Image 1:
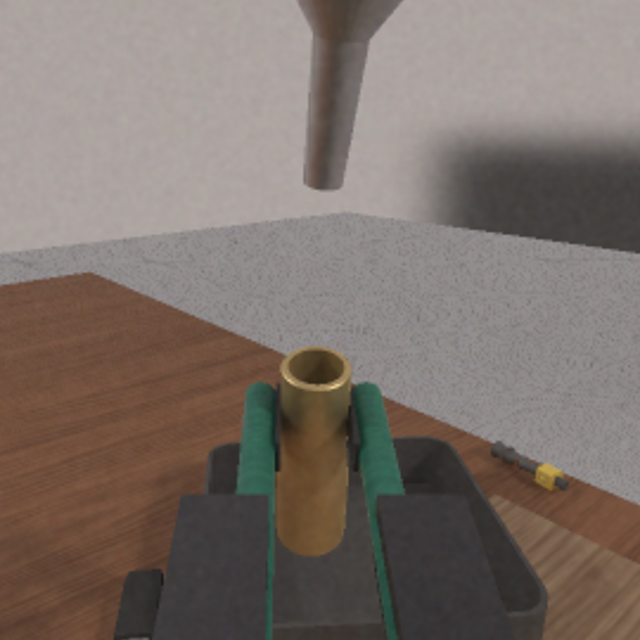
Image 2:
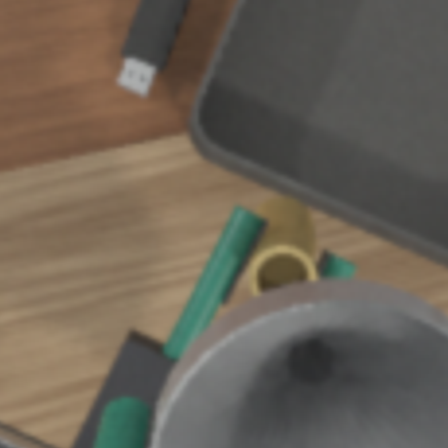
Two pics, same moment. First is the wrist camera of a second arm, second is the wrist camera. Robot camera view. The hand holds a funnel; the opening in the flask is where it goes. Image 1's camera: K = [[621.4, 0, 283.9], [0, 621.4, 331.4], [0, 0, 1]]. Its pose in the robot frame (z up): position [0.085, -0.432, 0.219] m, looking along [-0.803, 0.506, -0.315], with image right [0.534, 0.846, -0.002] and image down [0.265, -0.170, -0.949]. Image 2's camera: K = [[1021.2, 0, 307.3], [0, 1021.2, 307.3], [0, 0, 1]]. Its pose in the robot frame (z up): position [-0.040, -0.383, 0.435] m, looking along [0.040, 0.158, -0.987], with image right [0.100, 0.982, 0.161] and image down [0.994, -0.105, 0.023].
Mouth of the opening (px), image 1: x=316, y=366
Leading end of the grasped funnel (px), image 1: x=322, y=182
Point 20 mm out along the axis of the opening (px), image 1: x=318, y=301
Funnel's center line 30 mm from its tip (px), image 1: x=341, y=39
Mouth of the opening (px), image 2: x=283, y=279
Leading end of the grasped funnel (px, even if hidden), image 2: x=299, y=308
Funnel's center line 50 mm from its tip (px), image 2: x=321, y=404
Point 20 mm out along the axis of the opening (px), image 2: x=283, y=299
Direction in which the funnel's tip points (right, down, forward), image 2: [-0.09, -0.35, 0.93]
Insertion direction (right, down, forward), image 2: [-0.03, -0.28, 0.96]
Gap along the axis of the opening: 47.5 mm
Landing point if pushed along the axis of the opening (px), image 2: x=295, y=258
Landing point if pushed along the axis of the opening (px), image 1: x=316, y=350
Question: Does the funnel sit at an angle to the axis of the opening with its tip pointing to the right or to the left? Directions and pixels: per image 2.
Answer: Left
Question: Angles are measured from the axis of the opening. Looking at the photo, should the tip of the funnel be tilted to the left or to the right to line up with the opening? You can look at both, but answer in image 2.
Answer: To the right.
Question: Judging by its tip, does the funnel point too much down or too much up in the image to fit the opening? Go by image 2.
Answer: up
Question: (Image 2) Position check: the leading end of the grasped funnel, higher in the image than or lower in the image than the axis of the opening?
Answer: Higher
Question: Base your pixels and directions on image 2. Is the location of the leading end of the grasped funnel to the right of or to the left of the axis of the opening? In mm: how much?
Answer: Right, 3.5 mm
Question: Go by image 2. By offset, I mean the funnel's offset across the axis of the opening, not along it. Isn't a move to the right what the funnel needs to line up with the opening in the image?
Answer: No
